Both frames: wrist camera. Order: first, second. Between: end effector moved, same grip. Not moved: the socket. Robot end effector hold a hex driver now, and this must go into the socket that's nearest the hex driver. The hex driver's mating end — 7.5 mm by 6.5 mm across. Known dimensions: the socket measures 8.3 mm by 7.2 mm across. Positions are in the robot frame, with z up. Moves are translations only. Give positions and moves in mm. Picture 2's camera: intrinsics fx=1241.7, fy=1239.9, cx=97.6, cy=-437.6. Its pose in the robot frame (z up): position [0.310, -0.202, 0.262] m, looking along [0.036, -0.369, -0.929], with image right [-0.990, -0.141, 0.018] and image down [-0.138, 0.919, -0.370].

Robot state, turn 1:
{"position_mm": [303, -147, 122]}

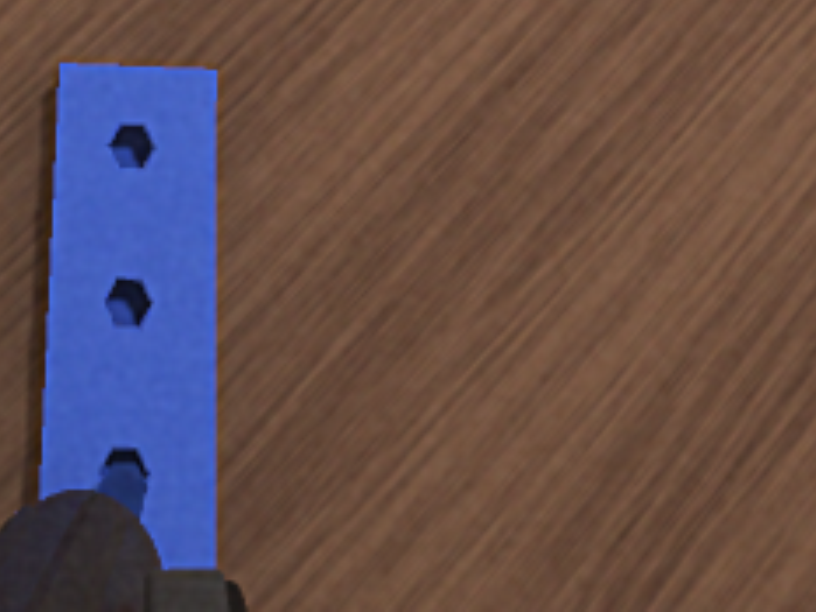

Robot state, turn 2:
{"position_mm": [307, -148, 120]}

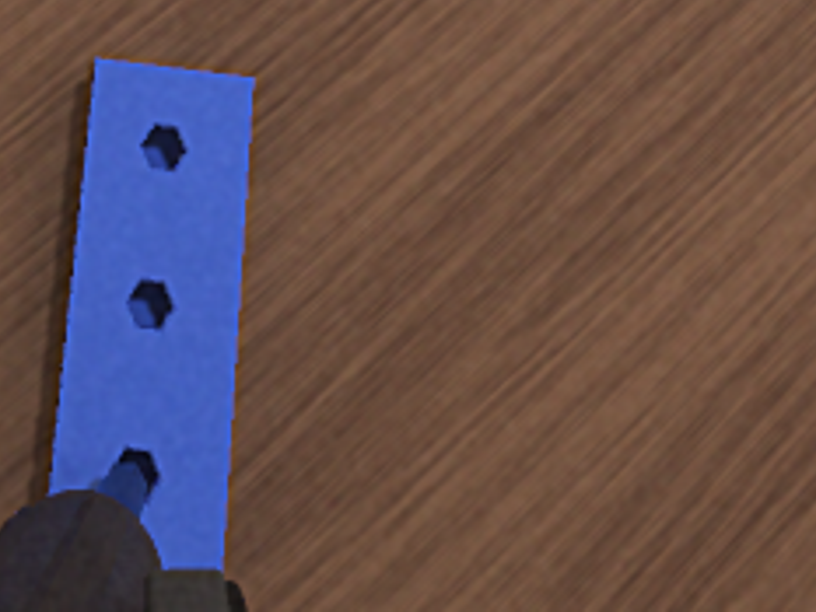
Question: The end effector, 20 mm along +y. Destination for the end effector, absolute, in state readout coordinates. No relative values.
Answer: [307, -128, 120]
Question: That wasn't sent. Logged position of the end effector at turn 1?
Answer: [303, -147, 122]
